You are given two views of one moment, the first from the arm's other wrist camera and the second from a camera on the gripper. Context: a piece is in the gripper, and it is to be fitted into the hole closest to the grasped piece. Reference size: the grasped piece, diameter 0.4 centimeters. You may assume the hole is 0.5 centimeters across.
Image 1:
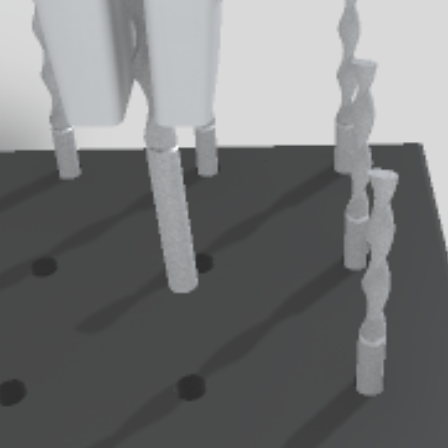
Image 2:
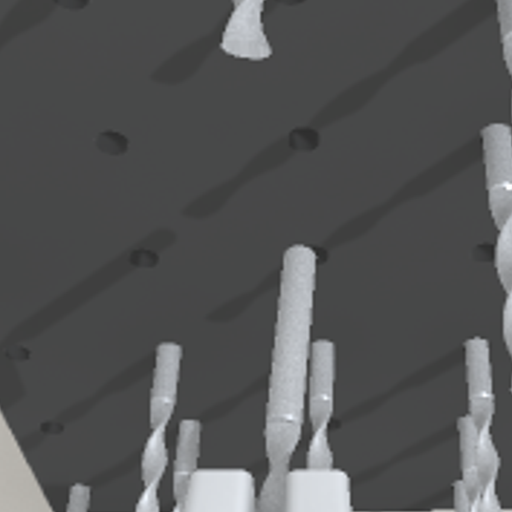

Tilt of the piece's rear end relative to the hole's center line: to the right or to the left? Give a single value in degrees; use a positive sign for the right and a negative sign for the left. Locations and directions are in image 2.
-3
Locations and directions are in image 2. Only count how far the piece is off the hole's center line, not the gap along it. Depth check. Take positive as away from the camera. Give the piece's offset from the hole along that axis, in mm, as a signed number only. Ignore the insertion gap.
-1.0
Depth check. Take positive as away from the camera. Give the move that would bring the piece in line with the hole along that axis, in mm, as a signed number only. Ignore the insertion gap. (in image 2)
+1.0
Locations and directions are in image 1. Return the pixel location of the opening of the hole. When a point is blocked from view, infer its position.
[191, 387]
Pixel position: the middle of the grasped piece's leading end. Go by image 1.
[183, 285]
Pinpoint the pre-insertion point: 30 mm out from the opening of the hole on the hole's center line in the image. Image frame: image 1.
[176, 242]
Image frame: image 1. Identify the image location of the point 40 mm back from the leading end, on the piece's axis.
[144, 38]
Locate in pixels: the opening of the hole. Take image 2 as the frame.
[303, 139]
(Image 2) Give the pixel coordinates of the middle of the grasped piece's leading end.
[300, 253]
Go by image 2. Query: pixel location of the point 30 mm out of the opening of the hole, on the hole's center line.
[296, 316]
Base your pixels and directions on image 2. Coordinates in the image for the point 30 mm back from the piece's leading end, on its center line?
[279, 470]
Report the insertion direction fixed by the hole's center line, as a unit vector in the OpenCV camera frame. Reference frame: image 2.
[0.00, -0.73, 0.68]
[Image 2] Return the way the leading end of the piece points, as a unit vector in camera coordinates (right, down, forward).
[0.04, -0.73, 0.69]
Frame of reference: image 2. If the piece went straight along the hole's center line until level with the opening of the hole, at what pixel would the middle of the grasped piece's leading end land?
[305, 135]
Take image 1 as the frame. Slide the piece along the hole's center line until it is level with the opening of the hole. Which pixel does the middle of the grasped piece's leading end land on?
[193, 382]
